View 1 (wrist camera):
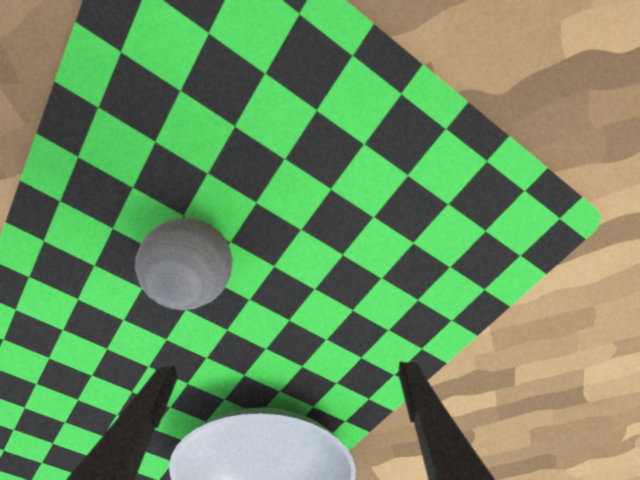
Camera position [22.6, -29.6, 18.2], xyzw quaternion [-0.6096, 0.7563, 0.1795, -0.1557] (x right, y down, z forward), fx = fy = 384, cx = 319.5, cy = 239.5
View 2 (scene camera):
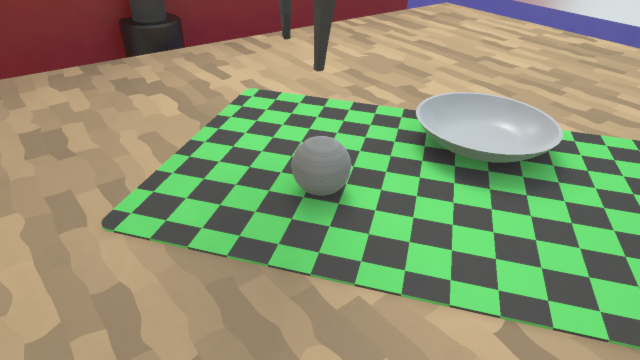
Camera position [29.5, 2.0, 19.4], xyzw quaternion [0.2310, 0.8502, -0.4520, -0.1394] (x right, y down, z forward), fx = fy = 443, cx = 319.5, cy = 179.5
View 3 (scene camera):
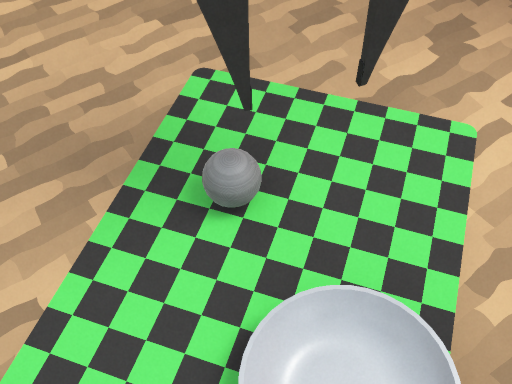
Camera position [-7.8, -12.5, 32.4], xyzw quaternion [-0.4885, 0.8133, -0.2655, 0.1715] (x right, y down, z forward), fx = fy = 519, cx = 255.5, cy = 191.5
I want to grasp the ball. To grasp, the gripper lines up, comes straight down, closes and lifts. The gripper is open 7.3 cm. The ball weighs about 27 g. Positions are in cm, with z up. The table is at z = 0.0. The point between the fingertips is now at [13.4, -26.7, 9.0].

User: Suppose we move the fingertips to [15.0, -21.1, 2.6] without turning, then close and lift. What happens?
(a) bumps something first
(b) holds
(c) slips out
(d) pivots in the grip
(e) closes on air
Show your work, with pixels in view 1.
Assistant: Open fingertips: [91, 263] and [247, 261]
Their height above the table: 2.6 cm
Way in: clear.
The fingers overlap it by 1.8 cm from their tips.
Width at the pads: 4.2 cm
Once gripped, the pads press on it about 10° from head-on.
Weight: about 27 g
Center of mass: [185, 263], 0.3 cm horizontally from the middle of where it's gripped
The pads can hold that.
Answer: b

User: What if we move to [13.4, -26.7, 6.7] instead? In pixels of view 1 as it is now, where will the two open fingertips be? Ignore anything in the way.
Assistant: [195, 326] and [386, 323]

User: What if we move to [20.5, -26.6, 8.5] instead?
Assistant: [71, 162] and [356, 158]

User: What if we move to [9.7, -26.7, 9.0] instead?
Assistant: [214, 442] and [409, 438]

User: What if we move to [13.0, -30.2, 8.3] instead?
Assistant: [283, 347] and [496, 343]
